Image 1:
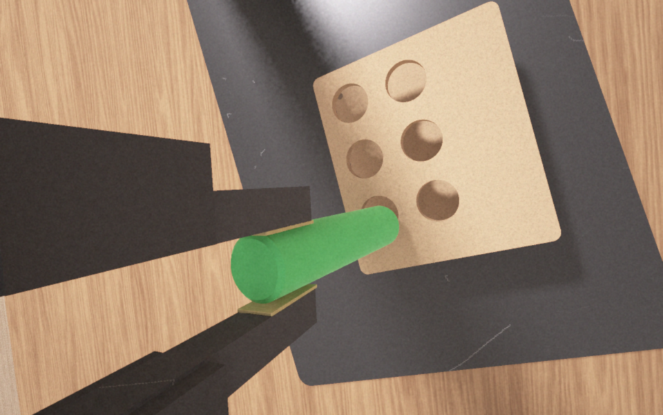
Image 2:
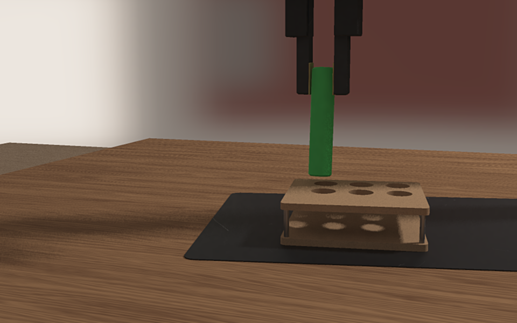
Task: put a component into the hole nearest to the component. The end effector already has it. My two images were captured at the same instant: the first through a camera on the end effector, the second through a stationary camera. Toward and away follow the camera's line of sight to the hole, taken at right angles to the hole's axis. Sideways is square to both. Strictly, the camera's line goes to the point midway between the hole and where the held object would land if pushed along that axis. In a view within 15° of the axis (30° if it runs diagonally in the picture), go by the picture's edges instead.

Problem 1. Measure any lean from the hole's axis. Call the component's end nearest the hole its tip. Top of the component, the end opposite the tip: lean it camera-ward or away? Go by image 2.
Camera-ward
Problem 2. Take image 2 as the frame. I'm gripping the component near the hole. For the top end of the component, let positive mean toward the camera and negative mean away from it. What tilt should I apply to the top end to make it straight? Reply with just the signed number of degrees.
6
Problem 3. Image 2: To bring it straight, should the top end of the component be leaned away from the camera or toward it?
Lean it 6 degrees toward the camera.
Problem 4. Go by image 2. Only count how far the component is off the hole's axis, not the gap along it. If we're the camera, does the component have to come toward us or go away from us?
away from us
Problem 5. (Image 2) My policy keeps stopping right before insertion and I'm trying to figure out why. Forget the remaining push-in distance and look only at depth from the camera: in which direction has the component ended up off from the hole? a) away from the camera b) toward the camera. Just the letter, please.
b
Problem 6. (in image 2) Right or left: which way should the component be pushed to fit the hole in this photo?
It should be pushed to the right.
